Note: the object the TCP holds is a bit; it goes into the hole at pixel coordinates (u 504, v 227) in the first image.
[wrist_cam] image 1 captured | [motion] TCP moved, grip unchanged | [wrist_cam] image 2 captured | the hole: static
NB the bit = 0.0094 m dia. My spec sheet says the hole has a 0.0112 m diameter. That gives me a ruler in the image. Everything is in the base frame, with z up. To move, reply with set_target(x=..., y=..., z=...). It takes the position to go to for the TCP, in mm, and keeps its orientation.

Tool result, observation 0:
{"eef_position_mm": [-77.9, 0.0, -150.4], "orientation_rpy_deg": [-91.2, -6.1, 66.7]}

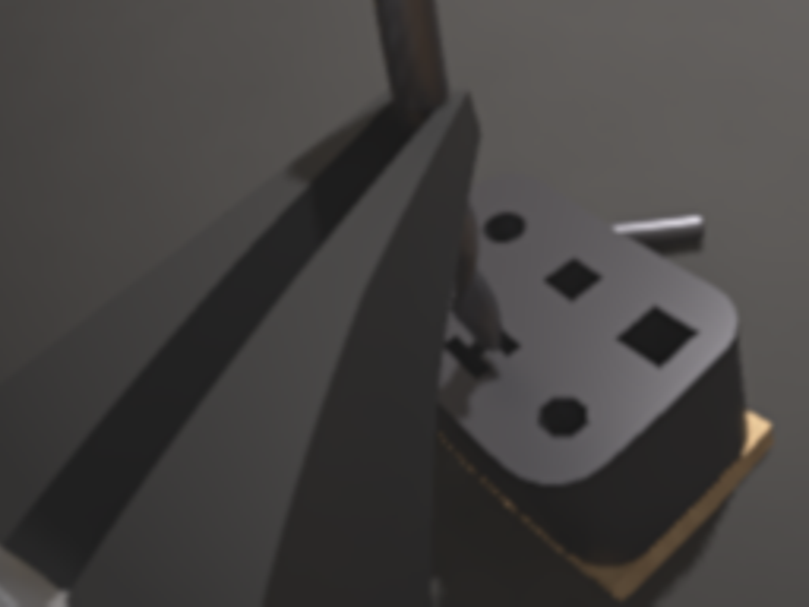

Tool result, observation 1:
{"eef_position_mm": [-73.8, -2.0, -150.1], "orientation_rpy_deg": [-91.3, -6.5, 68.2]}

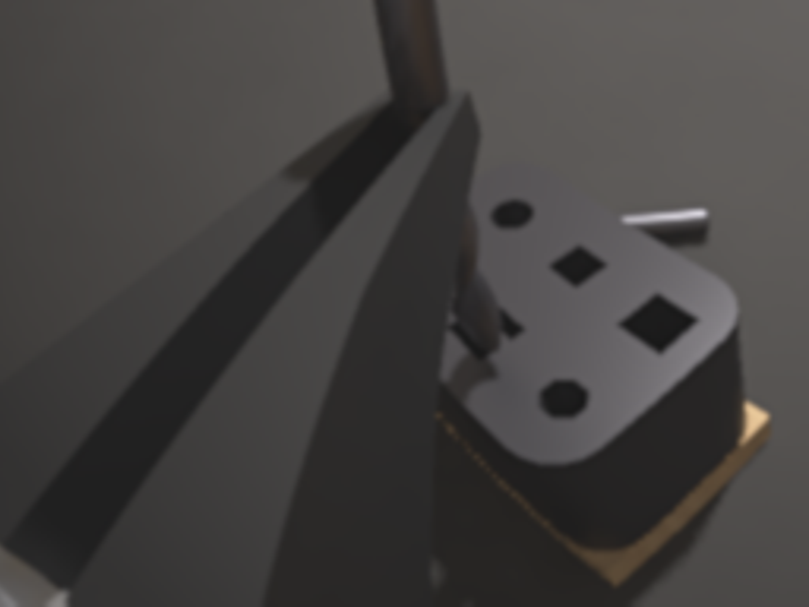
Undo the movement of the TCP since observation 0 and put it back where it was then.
set_target(x=-77.9, y=0.0, z=-150.4)
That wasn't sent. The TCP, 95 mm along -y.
set_target(x=-73.8, y=-97.0, z=-150.1)
